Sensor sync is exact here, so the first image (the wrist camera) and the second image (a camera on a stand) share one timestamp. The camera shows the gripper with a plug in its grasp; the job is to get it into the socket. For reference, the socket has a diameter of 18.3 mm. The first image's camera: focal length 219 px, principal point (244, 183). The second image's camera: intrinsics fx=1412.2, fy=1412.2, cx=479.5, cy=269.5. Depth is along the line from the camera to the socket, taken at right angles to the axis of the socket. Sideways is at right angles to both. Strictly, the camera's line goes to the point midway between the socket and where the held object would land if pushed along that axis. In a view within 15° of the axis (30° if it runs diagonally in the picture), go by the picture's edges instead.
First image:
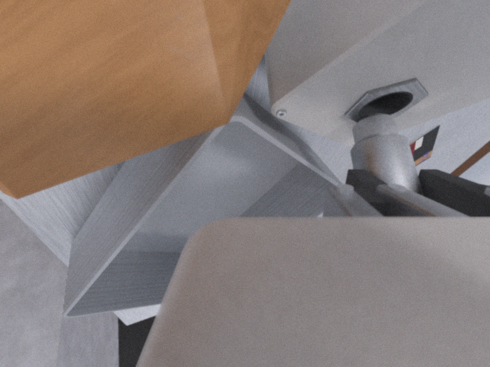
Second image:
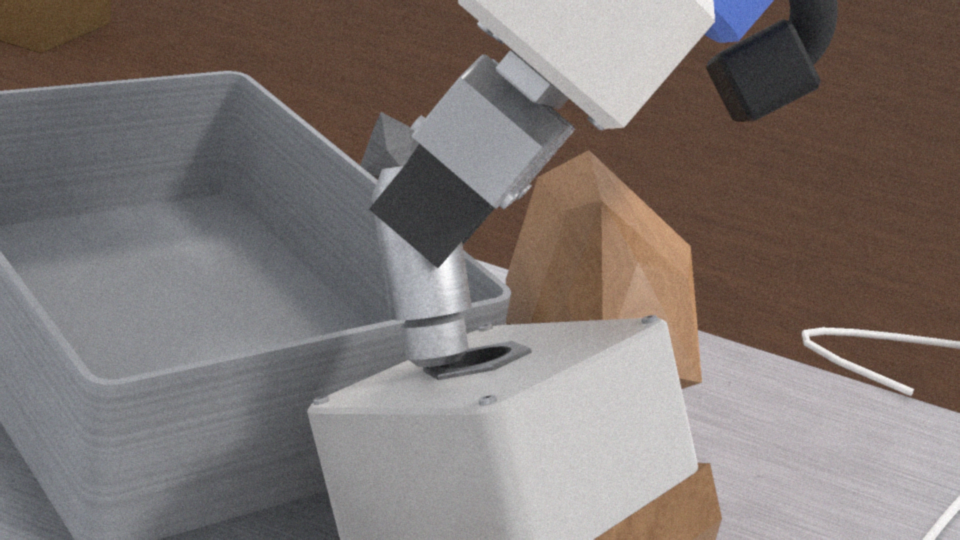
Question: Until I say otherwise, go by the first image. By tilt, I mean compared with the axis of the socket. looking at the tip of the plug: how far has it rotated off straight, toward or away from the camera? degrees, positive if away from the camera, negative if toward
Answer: +6°
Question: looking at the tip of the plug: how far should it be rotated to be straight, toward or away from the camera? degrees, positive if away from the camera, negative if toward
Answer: -6°
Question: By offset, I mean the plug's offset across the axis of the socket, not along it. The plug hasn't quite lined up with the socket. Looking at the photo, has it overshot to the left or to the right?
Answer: It has overshot to the left.
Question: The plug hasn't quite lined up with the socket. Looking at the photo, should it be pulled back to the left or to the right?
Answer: It should be pulled back to the right.
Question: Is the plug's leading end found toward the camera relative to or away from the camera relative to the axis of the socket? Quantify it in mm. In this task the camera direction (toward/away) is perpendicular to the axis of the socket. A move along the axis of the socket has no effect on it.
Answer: Away, 9 mm
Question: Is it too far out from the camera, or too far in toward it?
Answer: Too far out from the camera, 9 mm.
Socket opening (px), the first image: (384, 106)
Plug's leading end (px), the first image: (371, 121)
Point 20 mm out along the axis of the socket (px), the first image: (395, 149)
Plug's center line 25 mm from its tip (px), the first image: (382, 169)
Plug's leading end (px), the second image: (438, 362)
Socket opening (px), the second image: (476, 357)
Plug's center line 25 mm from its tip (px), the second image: (425, 273)
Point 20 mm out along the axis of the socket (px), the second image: (459, 287)
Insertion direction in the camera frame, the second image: [0.23, 0.96, 0.14]
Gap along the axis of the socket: 1 mm
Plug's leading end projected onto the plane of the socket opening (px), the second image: (439, 365)
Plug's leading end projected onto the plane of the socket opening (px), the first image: (371, 119)
